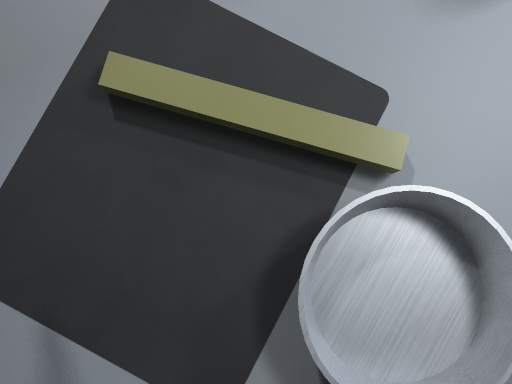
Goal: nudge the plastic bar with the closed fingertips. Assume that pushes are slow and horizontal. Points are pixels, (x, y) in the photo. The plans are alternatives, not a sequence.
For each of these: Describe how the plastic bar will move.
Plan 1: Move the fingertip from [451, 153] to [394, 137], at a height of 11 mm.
It slides along with almost no turn.
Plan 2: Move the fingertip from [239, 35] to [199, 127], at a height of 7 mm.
It slides, and turns counterclockwise by about 20° (seen from above).
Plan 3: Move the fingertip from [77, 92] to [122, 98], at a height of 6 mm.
It slides along with almost no turn.
